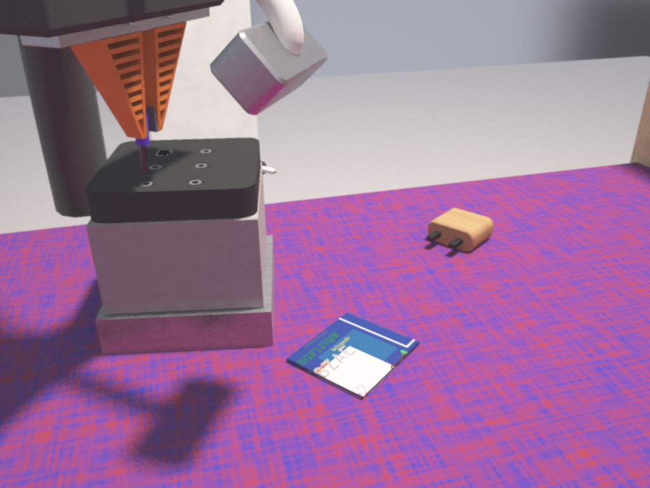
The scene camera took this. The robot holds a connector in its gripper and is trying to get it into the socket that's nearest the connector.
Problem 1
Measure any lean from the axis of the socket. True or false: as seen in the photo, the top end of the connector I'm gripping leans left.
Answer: False
